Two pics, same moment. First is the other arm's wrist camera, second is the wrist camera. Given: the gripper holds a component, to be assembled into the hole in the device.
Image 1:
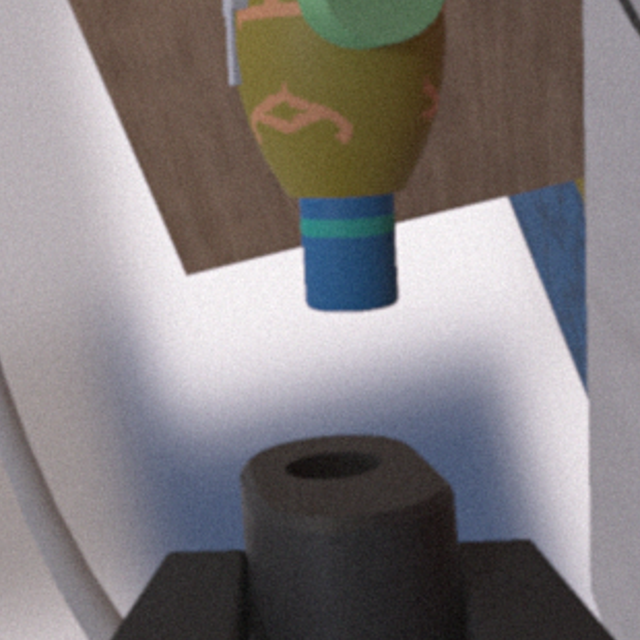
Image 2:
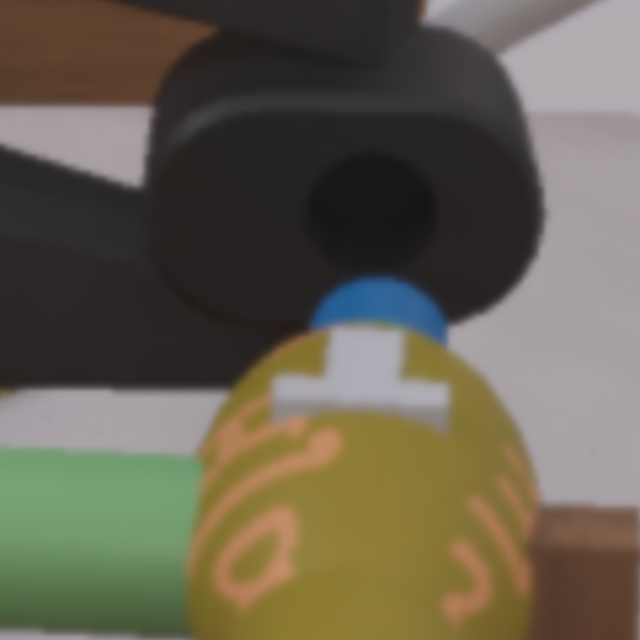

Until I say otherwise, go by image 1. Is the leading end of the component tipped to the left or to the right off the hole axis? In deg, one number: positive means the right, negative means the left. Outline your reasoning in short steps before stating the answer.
Leading end at (352, 303)
20 mm back along its center line: (340, 69)
If it were straight, that would be at (334, 71)
The difference has a component of 5.9 px to the right
At about 11.61 px/mm, that's 5.9 / 11.61 = 0.5 mm
Its tail end leans asin(0.5 / 20) = 1° that way, so its leading end points to the left
Final answer: -1

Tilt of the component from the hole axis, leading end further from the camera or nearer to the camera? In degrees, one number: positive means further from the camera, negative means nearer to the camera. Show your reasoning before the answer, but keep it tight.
If it were straight, the component would be seen about 83° from end-on
It's seen about 79° from end-on
Its tail end leans 83 - 79 = 4° nearer to the camera, so its leading end points further from the camera
Final answer: 4

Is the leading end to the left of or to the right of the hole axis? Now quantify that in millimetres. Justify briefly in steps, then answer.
Leading end at (352, 303), hole at (333, 464)
Gap along the axis ≈ 13.1 mm
Pushed straight in, it lands at (364, 460)
Its miss has a component of 31.6 px to the right
Scale that way ≈ 11.86 px/mm
Offset = 31.6 / 11.86 = 2.7 mm
Final answer: right, 2.7 mm

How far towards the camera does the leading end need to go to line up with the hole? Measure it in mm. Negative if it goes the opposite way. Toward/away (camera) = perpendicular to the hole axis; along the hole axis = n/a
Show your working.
Image 1: leading end at (352, 303), hole at (333, 464)
Image 2: leading end at (379, 340), hole at (371, 215)
Let g be the gap along the axis, d the offset away from image 1's camera, and s the offset to the right in image 1
s ≈ 2.7 mm
In image 1 it looks 12.8 mm out along the axis: 0.97 g + 0.26 d = 12.8
In image 2 it looks -0.2 mm across the axis (right is positive): 0.96 d - 0.26 s = -0.2
Solving: g = 13.1 mm, d = 0.5 mm
Final answer: 0.5
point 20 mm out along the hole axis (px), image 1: (315, 225)
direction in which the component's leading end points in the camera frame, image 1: [0.05, 1.00, 0.00]
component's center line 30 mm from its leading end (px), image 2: (354, 596)
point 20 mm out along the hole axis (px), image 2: (382, 344)
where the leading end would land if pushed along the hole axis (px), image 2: (372, 255)
